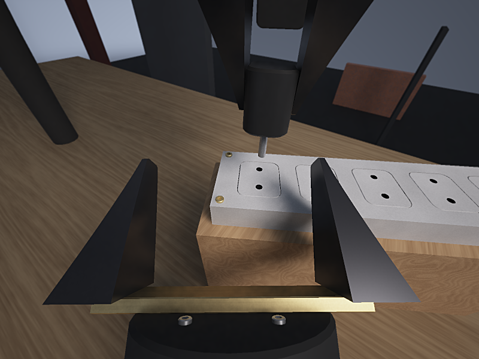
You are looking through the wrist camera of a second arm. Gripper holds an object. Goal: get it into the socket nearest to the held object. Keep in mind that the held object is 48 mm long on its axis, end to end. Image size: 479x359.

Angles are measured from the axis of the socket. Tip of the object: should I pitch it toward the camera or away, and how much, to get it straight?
Away, 8°
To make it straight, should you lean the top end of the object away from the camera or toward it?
toward
